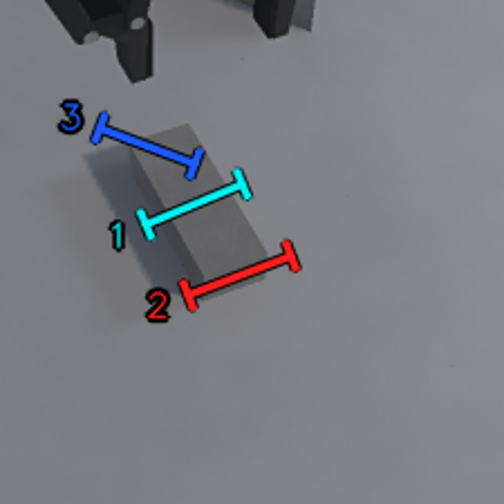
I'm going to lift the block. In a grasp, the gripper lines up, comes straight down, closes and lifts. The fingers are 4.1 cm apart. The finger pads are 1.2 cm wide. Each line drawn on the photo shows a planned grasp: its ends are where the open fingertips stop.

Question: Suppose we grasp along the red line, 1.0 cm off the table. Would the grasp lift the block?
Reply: Yes
